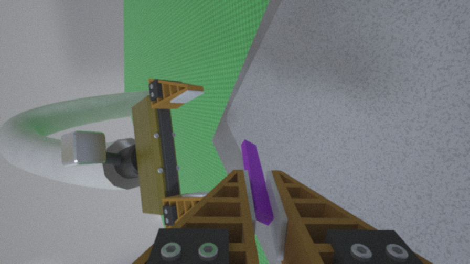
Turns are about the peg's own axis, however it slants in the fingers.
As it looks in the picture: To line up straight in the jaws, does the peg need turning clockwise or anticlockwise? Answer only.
anticlockwise

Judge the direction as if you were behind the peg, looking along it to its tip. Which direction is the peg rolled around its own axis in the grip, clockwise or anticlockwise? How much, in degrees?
clockwise, 29 degrees
